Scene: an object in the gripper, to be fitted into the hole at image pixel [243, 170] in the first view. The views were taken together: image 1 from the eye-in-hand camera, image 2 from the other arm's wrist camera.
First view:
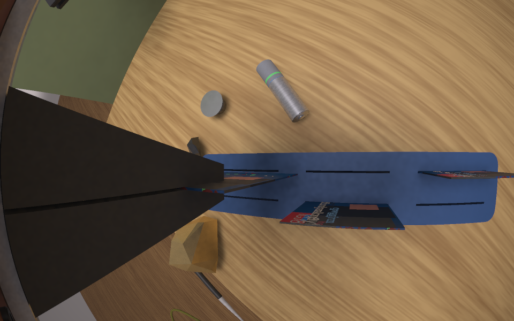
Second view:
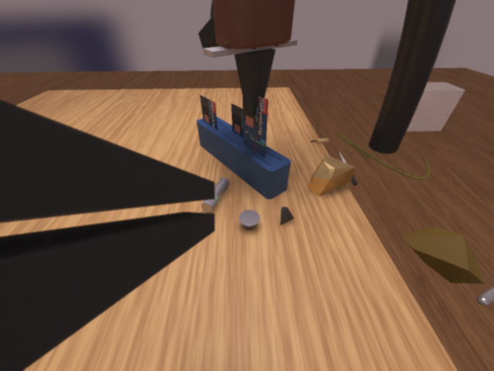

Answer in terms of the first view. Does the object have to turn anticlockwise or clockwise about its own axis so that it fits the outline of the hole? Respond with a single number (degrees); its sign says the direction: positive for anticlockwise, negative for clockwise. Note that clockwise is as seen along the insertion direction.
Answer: 0
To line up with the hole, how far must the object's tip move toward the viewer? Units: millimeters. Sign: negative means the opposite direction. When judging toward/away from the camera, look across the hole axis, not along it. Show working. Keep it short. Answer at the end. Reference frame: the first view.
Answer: The first view: tip at [259, 173], hole at [243, 170]
The second view: tip at [253, 150], hole at [259, 157]
Let g be the gap along the axis, d the offset away from the first view's camera, and s the offset downward in the first view
s ≈ 3.3 mm
In the first view it looks -10.8 mm out along the axis: 0.48 g + 0.87 d - 0.02 s = -10.8
In the second view it looks 10.2 mm out along the axis: 0.84 g - 0.36 d + 0.4 s = 10.2
Solving: g = 4.3 mm, d = -14.7 mm
Answer: -14.7
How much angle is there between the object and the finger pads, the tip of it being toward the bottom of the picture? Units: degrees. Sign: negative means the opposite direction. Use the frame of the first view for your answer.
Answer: 0
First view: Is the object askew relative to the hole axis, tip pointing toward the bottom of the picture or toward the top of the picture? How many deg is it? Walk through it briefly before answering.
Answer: Tip at [259, 173]
30 mm back along its center line: [237, 176]
If it were straight, that would be at [237, 176]
The difference has a component of 0.2 px toward the bottom of the picture
At about 1.78 px/mm, that's 0.2 / 1.78 = 0.1 mm
Its rear end leans asin(0.1 / 30) = 0° that way
Answer: 0°
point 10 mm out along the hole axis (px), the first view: [236, 170]
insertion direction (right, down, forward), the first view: [0.43, 0.00, 0.90]
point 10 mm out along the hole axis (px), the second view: [259, 151]
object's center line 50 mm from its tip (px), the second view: [254, 120]
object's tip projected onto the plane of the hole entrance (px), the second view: [253, 153]
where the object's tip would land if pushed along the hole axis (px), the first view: [261, 173]
